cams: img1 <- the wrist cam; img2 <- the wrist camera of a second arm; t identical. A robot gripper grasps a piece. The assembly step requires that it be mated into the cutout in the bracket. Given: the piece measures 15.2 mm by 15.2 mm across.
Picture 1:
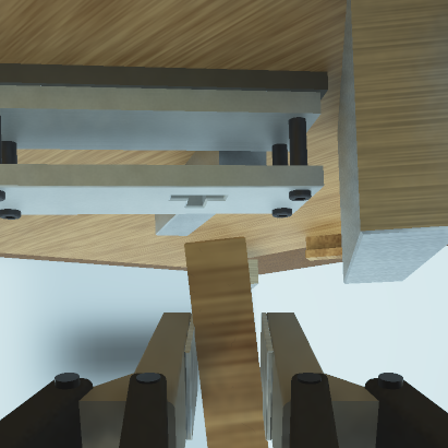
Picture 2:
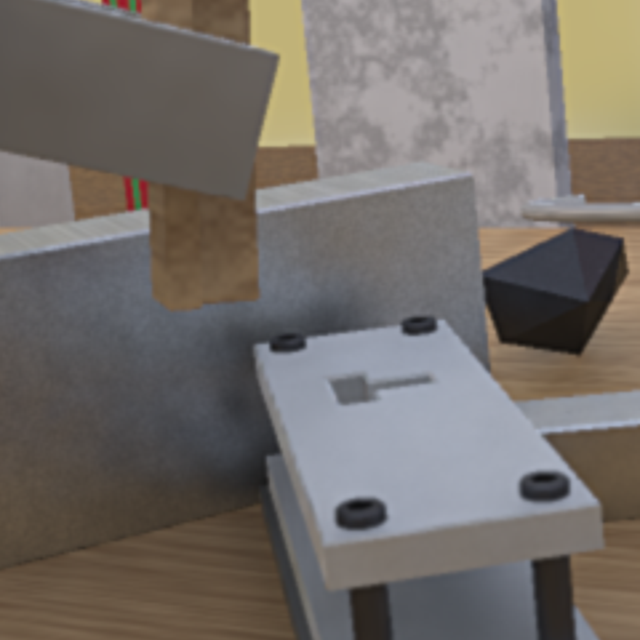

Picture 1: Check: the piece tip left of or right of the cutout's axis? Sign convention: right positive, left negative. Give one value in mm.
4.7

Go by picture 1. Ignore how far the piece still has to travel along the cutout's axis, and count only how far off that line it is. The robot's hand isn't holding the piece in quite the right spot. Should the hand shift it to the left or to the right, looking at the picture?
It should shift it to the left.

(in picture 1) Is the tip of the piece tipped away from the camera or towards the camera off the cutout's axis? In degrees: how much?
5 degrees towards

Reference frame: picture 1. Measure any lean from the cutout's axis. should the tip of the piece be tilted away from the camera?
yes

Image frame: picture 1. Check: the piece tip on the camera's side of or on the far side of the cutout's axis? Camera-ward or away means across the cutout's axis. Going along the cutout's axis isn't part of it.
camera's side

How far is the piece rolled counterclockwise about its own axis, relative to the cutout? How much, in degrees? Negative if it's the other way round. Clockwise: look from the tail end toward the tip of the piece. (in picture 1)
8

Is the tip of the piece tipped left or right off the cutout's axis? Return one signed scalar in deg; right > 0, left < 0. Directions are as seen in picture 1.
-5

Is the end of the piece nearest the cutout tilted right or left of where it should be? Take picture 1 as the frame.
left
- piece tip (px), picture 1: (215, 241)
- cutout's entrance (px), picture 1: (196, 202)
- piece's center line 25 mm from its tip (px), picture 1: (225, 338)
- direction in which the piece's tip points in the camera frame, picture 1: [-0.11, -0.99, -0.06]
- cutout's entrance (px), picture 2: (382, 383)
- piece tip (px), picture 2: (208, 302)
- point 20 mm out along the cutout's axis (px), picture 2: (370, 260)
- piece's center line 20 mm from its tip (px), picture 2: (203, 173)
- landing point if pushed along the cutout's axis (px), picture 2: (220, 402)
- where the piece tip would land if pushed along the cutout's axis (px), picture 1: (212, 179)

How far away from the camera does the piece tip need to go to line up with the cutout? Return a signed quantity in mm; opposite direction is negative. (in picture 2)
0.3
